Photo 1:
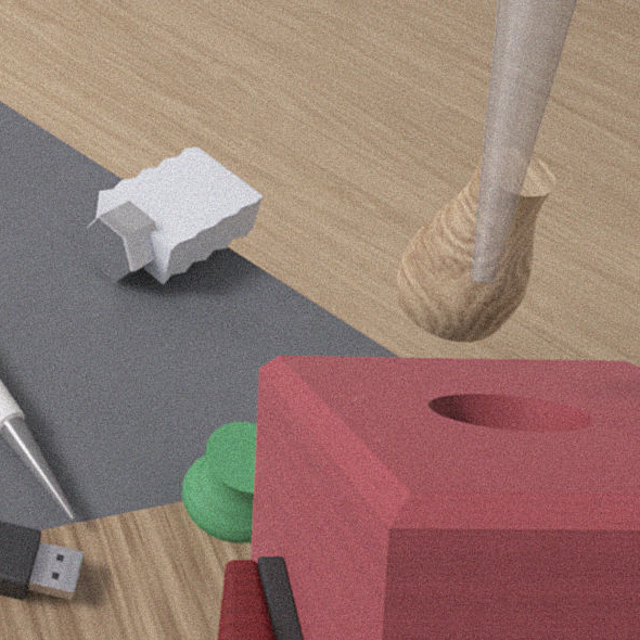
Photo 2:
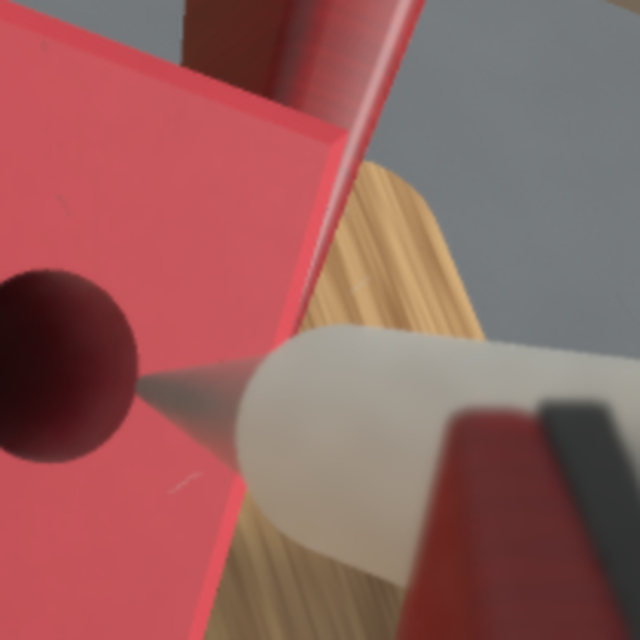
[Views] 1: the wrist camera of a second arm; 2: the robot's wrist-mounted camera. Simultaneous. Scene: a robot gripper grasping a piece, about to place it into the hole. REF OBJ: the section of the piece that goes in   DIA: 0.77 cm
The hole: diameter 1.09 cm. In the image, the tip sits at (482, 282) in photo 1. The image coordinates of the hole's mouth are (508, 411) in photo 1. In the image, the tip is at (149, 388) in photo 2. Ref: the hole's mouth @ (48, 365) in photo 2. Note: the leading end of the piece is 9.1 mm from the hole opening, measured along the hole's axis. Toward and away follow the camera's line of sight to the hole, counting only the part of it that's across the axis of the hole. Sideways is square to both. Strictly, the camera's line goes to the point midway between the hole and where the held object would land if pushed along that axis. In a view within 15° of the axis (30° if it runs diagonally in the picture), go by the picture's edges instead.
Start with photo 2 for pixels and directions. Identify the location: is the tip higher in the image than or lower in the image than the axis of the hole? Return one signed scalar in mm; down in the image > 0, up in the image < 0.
+0.3

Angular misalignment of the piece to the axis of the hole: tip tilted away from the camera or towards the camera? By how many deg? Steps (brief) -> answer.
If it were straight, the piece would be seen about 21° from end-on
It's seen about 13° from end-on
Its rear end leans 21 - 13 = 8° towards the camera, so its tip points away from the camera
Answer: Away, 8°

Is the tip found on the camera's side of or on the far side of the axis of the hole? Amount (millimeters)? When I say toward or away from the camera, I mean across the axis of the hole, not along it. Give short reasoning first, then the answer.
Photo 2: tip at (149, 388), hole at (48, 365)
Photo 1: tip at (482, 282), hole at (508, 411)
Let g be the gap along the axis, d the offset away from photo 2's camera, and s the offset downward in photo 2
s ≈ 0.3 mm
In photo 2 it looks 5.5 mm out along the axis: 0.33 g + 0.95 d = 5.5
In photo 1 it looks 8.6 mm out along the axis: 0.97 g - 0.12 d + 0.19 s = 8.6
Solving: g = 9.1 mm, d = 2.6 mm
Answer: Far side, 2.6 mm
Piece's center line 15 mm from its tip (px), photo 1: (524, 61)
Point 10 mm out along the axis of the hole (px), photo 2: (109, 376)
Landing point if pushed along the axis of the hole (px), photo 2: (92, 378)
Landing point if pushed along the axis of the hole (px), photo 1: (471, 411)

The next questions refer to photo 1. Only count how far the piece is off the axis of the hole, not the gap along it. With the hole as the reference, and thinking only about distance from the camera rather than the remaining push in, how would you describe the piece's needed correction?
Further from the camera

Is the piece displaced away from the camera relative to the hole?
No

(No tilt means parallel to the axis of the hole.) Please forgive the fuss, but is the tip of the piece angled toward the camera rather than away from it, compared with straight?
Yes

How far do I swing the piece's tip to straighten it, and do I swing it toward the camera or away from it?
5°, away from the camera
